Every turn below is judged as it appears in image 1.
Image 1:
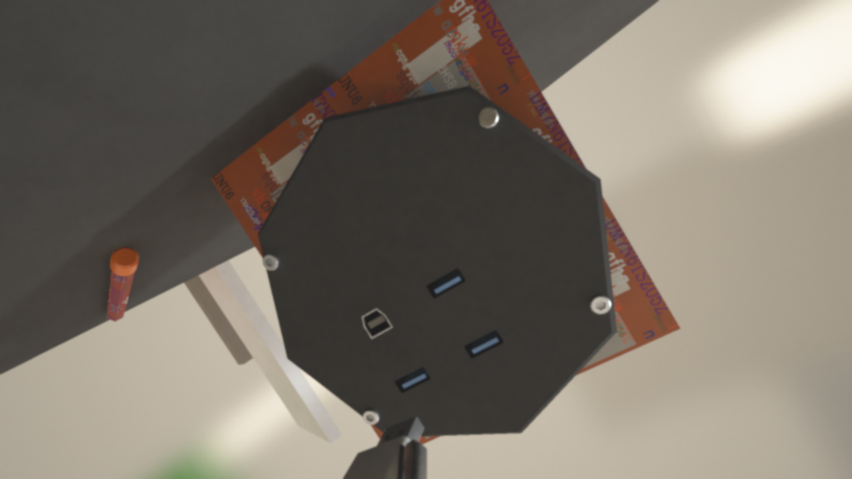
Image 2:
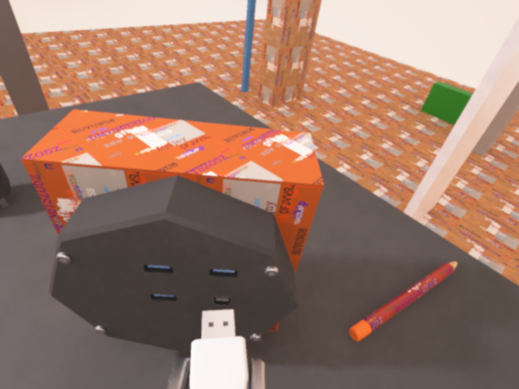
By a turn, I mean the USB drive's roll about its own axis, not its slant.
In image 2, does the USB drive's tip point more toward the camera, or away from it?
away

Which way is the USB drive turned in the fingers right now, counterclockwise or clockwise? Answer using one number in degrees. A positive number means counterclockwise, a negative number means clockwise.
-7

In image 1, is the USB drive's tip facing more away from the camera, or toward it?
away
